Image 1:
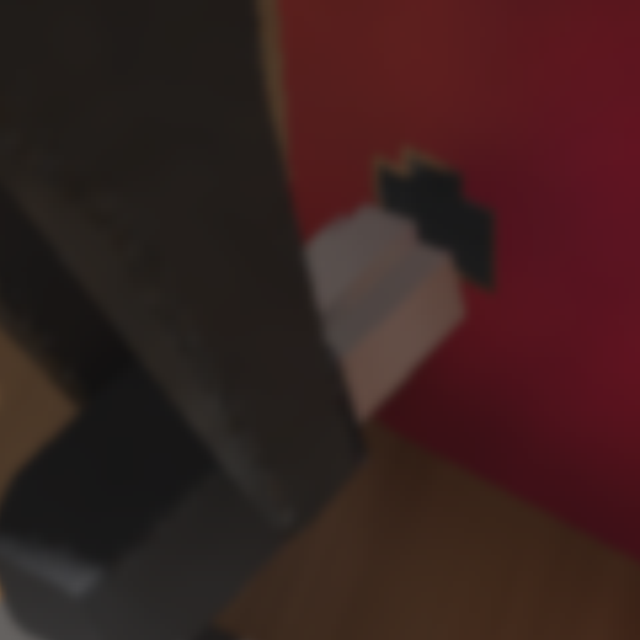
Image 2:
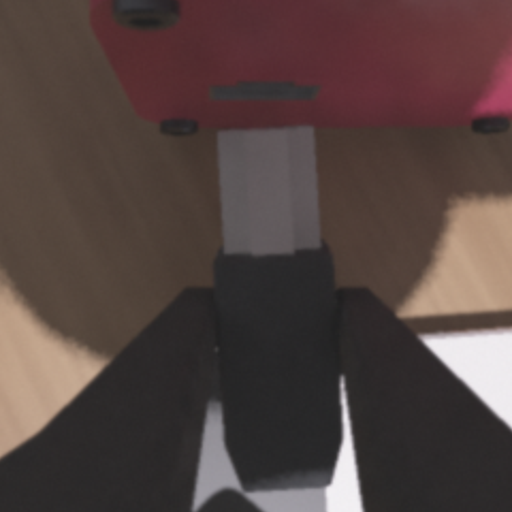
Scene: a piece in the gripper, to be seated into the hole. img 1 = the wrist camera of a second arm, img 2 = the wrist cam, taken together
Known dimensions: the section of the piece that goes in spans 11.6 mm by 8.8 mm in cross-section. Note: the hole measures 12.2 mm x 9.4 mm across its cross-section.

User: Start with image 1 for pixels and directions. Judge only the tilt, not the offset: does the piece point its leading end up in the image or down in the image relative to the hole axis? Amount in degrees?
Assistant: Up, 10°
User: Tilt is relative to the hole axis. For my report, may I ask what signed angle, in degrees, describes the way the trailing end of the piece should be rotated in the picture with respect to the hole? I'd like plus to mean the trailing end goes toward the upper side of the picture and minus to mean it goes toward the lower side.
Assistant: +10°
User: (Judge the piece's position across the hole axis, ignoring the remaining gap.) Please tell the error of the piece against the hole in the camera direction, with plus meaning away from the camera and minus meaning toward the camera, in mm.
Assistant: +1 mm
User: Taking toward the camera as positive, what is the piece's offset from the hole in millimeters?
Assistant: -1 mm
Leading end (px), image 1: (404, 263)
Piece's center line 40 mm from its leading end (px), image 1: (74, 585)
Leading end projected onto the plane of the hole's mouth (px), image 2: (264, 96)
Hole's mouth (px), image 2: (263, 93)
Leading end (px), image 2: (265, 127)
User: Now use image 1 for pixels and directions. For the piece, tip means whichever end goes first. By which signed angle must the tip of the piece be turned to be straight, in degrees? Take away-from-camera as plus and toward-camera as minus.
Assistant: +5°
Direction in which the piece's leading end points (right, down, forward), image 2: [-0.06, -1.00, -0.01]
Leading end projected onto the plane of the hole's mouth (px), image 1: (436, 242)
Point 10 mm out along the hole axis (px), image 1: (352, 276)
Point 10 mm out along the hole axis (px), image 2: (265, 174)
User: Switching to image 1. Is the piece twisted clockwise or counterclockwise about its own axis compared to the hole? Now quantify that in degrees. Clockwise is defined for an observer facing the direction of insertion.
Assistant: Counterclockwise, 4°
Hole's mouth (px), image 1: (434, 225)
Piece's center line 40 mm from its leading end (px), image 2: (285, 449)
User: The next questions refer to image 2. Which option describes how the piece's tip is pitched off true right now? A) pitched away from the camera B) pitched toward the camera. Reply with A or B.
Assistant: B
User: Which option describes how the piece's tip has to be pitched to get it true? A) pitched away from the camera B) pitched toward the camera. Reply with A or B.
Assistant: A
